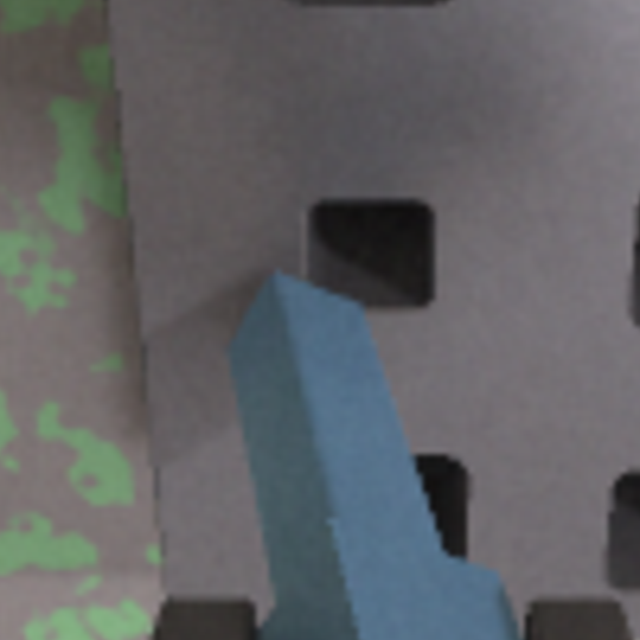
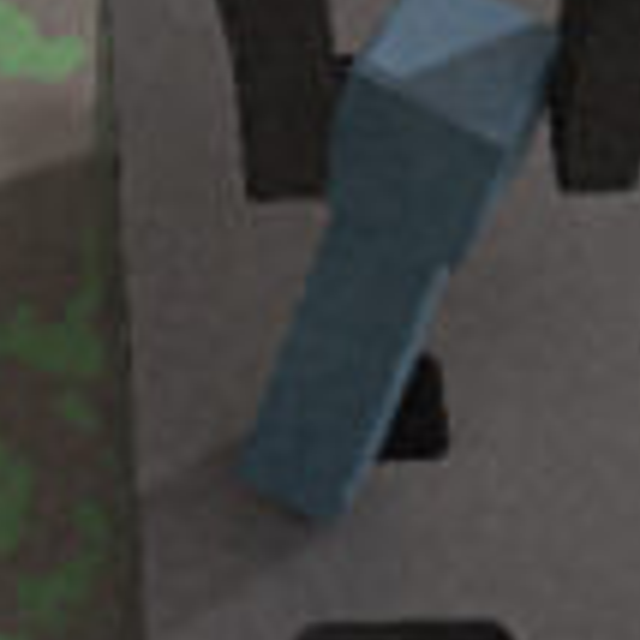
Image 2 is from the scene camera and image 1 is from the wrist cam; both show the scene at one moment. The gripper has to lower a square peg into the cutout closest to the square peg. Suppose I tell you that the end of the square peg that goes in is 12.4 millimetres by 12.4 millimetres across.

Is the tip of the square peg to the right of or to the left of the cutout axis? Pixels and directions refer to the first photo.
Left

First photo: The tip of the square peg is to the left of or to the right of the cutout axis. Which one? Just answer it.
Left

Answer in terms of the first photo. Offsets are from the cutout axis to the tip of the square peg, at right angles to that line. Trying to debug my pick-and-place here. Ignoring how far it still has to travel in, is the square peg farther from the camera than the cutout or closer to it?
Farther

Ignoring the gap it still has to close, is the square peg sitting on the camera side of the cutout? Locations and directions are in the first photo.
No

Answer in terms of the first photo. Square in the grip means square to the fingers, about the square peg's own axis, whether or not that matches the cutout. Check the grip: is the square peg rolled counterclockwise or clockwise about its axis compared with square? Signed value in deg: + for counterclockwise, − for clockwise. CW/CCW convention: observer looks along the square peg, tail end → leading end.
-29.2

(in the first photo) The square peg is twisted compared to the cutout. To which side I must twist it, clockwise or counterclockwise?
Counterclockwise

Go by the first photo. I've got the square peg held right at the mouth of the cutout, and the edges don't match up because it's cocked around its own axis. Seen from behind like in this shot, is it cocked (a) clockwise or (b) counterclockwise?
a

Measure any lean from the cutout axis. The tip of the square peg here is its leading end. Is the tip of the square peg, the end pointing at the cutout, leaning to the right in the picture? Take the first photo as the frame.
No

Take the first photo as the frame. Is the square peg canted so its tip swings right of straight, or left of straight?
Left
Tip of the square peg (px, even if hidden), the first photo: (294, 328)
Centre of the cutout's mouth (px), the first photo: (370, 257)
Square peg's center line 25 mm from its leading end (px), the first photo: (326, 453)
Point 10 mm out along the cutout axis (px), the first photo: (369, 303)
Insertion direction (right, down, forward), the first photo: [0.00, -0.55, 0.83]
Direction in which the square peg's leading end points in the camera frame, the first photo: [-0.18, -0.54, 0.82]
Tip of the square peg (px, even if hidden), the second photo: (304, 465)
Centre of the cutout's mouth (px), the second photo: (379, 406)
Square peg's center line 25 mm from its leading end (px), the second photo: (358, 326)
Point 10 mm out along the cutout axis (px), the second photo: (384, 351)
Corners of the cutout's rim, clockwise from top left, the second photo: (309, 355), (438, 352), (449, 458), (319, 462)
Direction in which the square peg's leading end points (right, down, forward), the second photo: [-0.21, 0.69, 0.69]
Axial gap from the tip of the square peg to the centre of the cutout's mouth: 0.001 m
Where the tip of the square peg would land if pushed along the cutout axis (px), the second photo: (304, 473)
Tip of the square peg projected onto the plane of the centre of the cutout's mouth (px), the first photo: (295, 321)

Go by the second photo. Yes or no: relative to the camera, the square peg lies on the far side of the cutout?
No

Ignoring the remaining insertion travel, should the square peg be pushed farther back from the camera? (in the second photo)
Yes.
